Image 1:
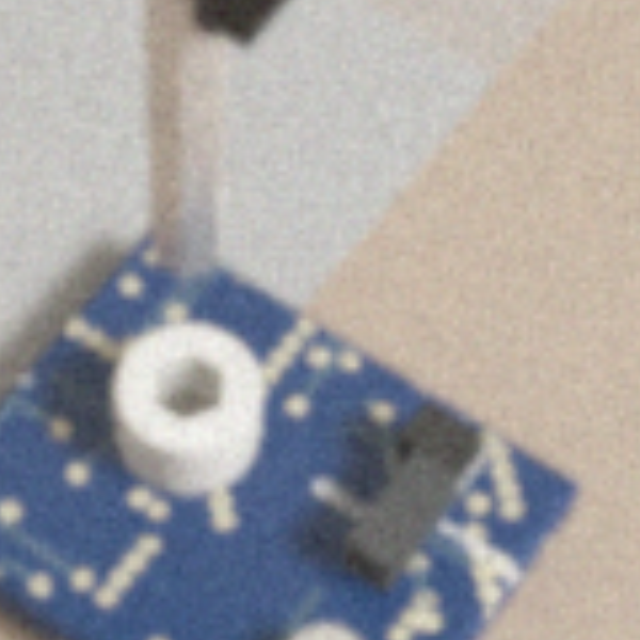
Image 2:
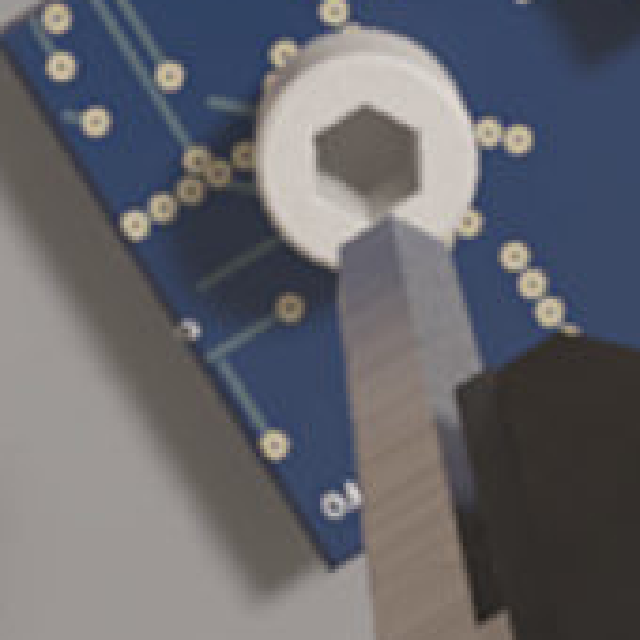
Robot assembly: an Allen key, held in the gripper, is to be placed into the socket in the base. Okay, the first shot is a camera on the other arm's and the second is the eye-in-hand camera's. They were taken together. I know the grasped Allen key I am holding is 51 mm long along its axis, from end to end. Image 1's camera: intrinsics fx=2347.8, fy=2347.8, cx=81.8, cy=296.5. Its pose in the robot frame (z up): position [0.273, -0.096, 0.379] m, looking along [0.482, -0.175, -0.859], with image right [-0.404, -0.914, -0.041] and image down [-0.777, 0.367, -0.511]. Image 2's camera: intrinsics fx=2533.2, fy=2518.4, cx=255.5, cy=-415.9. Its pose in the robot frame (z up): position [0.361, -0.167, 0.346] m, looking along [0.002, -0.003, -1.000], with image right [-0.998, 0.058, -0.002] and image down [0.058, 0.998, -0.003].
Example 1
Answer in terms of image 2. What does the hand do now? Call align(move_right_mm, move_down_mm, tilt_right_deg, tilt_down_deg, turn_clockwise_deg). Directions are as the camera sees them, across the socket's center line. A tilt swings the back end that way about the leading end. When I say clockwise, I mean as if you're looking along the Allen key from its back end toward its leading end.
align(-0.3, -0.1, 0, 0, 0)
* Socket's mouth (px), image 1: (187, 385)
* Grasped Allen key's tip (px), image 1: (187, 249)
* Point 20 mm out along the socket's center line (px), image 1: (186, 258)
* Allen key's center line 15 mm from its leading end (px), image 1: (186, 134)
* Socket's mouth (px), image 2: (366, 164)
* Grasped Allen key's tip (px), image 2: (392, 273)
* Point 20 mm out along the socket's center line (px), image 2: (384, 262)
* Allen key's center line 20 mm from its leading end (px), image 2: (419, 415)
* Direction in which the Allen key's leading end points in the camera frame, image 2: [0.00, 0.00, 1.00]
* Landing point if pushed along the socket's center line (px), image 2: (371, 166)
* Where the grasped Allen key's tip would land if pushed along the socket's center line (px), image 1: (187, 388)
